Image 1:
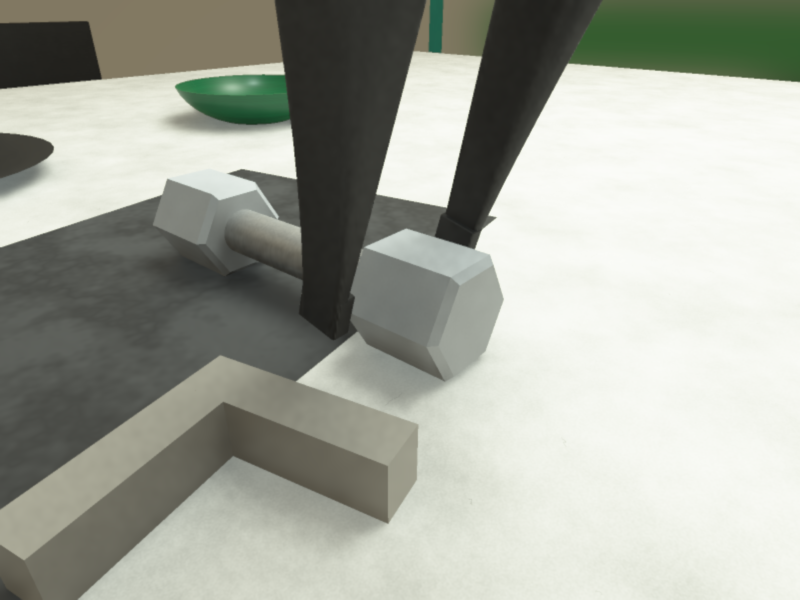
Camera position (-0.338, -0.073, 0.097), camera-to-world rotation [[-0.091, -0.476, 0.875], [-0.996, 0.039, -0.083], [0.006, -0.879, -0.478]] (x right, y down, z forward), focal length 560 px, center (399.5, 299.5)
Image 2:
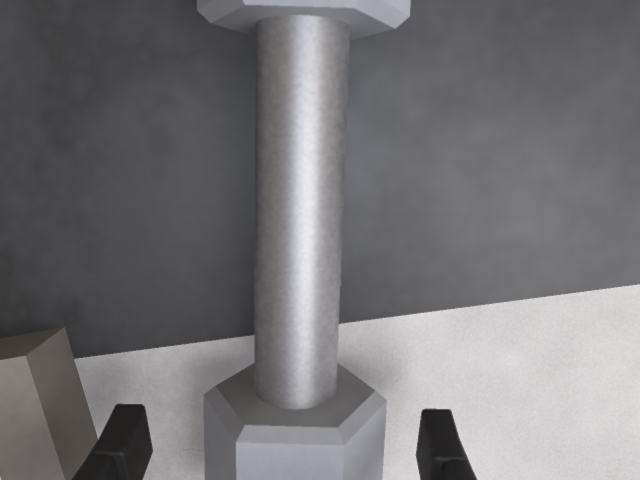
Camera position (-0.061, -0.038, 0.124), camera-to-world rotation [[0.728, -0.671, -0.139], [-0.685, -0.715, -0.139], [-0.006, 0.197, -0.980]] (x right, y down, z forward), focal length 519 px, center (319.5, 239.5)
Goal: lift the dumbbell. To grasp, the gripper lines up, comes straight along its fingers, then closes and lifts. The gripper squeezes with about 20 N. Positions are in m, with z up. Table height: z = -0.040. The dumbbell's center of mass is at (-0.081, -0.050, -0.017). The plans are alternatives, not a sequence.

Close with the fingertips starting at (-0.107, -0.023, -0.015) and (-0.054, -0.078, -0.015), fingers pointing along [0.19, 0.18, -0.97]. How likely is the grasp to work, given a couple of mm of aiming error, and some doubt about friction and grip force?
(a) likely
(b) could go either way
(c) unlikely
b

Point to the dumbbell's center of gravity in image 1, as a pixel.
(305, 255)

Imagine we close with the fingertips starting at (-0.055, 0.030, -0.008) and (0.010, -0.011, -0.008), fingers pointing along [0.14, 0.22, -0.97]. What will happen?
It slips out of the fingers as they lift.
